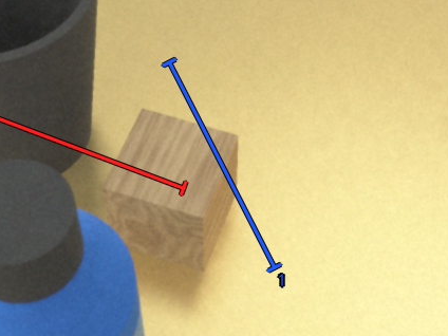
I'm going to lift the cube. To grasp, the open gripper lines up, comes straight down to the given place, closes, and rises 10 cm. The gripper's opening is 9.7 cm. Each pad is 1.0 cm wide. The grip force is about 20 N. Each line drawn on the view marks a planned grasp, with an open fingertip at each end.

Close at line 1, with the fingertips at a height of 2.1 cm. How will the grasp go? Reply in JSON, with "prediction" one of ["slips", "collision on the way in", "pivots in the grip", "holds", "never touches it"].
{"prediction": "slips"}
